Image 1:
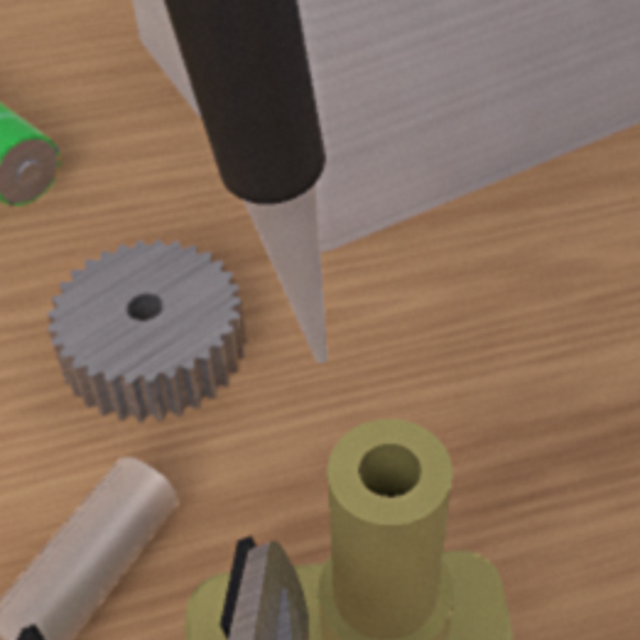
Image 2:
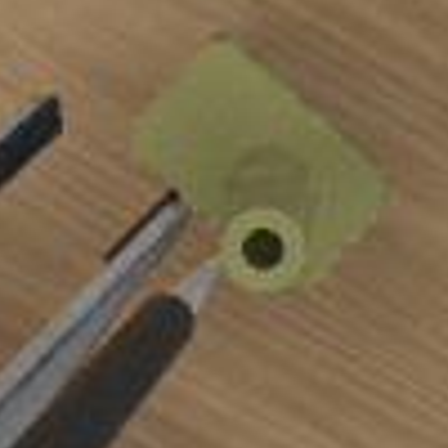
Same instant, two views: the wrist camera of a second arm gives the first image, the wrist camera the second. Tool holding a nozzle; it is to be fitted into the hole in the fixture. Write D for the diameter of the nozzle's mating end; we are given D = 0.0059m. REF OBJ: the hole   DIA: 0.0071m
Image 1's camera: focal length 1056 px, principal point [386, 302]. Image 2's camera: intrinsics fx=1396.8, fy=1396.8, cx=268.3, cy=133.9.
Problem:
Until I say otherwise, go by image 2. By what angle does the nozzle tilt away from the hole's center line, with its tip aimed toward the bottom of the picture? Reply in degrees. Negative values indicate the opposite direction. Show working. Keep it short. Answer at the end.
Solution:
Tip at [219, 258]
50 mm back along its center line: [115, 382]
If it were straight, that would be at [194, 365]
The difference has a component of 19.3 px toward the bottom of the picture
At about 8.53 px/mm, that's 19.3 / 8.53 = 2.3 mm
Its tail end leans asin(2.3 / 50) = 3° that way, so its tip points toward the top of the picture
Answer: -3
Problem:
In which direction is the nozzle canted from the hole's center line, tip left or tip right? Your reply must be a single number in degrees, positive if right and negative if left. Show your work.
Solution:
Tip at [219, 258]
50 mm back along its center line: [115, 382]
If it were straight, that would be at [194, 365]
The difference has a component of 79.8 px left
At about 8.85 px/mm, that's 79.8 / 8.85 = 9.0 mm
Its tail end leans asin(9.0 / 50) = 10° that way, so its tip points right
Answer: +10
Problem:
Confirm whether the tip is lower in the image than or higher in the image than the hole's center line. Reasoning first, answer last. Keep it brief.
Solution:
Tip at [219, 258], hole at [263, 249]
Gap along the axis ≈ 22.2 mm
Pushed straight in, it lands at [226, 225]
Its miss has a component of 23.7 px toward the top of the picture
Scale that way ≈ 5.97 px/mm
Offset = 23.7 / 5.97 = 4.0 mm
Answer: higher
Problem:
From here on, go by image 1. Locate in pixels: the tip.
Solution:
[321, 357]
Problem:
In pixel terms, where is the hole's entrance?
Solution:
[389, 469]
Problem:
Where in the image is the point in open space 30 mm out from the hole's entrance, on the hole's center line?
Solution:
[396, 288]
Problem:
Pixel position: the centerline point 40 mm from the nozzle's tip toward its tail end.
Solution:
[243, 48]
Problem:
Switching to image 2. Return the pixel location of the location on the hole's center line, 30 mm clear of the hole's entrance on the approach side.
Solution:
[258, 298]
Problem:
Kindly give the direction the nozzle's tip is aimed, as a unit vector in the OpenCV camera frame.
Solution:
[0.20, -0.19, 0.96]
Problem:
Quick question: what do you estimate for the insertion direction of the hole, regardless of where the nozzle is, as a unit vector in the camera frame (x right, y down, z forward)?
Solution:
[0.02, -0.15, 0.99]
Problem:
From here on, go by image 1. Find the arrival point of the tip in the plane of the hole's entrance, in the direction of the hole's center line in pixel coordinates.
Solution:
[327, 483]
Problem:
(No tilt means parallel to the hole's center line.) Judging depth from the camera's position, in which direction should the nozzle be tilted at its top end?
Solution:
Away from the camera's position
